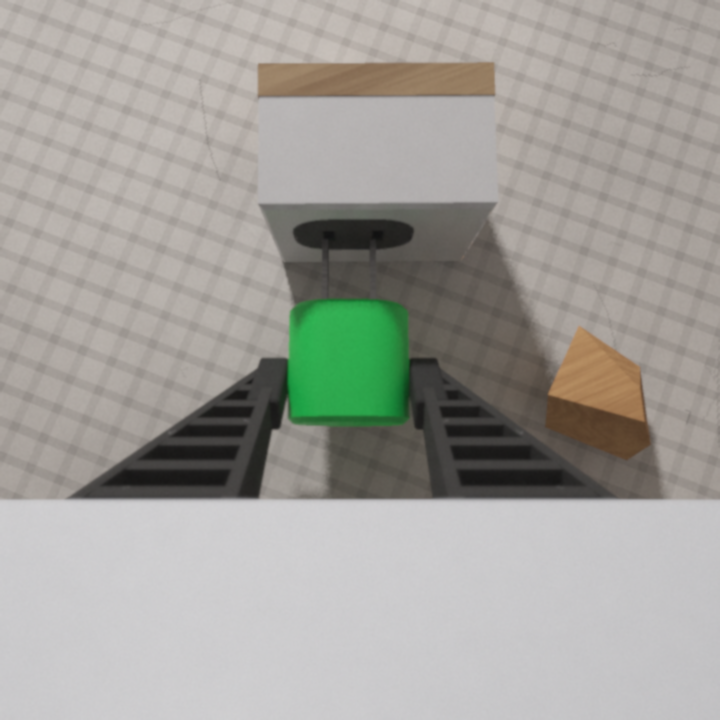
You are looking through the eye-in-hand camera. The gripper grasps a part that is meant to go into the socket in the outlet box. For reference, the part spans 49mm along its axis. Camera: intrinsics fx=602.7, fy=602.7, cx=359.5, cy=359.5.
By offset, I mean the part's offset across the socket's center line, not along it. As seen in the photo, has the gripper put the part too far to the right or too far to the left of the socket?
It has put it too far to the left.
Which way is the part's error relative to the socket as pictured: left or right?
Left
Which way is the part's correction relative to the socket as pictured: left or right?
Right
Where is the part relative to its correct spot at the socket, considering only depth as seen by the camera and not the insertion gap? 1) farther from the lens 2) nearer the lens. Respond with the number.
1
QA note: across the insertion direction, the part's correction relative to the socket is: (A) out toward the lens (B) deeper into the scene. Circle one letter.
A
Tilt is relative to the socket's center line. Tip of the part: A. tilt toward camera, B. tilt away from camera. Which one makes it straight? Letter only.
A
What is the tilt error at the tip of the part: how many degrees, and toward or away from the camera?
2.1° away from the camera
